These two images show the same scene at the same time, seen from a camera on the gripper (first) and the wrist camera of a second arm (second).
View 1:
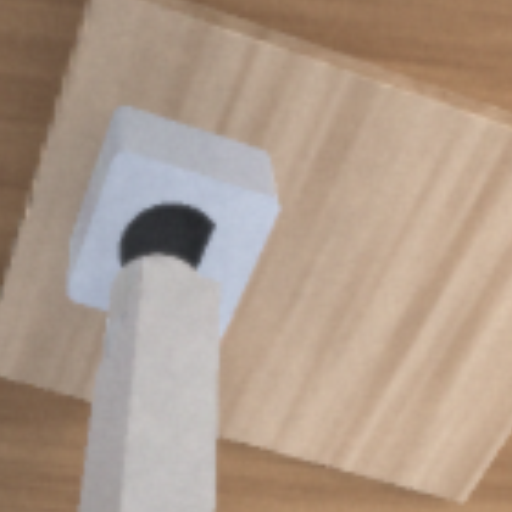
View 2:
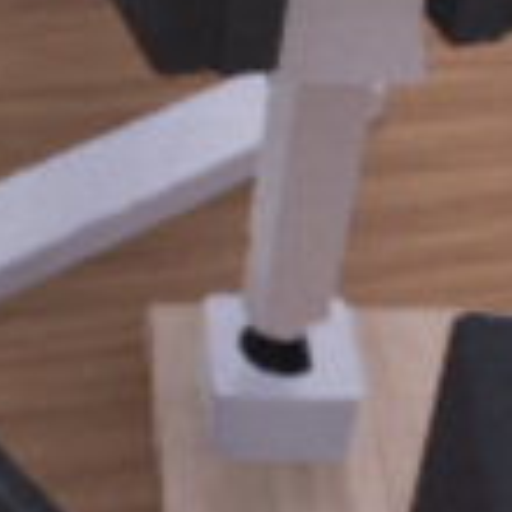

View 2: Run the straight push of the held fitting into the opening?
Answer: No. Swing the held fitting's rear end 7° farther from the camera, pivoting on its tip. Shift the held fitting 0.0009 m right and 0.0017 m farther from the camera. Then guide it straight in.
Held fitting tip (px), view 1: [158, 293]
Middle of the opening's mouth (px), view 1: [170, 251]
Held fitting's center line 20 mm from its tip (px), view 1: [150, 405]
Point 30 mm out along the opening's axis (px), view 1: [179, 391]
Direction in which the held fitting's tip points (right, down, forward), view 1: [0.07, -0.74, 0.67]
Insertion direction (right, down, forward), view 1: [0.00, -0.67, 0.74]
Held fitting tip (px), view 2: [282, 309]
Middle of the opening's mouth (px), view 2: [282, 345]
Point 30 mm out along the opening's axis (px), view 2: [311, 179]
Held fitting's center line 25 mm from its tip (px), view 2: [303, 180]
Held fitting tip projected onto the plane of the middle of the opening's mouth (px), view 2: [274, 352]
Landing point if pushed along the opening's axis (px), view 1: [157, 258]
